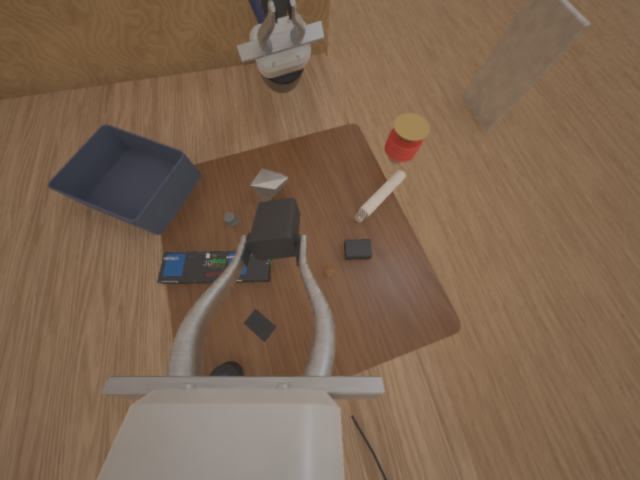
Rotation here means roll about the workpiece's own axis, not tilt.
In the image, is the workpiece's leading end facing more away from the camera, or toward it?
Away
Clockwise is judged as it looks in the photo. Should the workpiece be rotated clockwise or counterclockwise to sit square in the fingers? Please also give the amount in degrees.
Clockwise, 10.8 degrees
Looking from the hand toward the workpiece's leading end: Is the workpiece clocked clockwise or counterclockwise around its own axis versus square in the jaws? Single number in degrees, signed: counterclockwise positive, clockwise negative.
10.8
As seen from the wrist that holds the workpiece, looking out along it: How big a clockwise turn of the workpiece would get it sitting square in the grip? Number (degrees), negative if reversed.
10.8
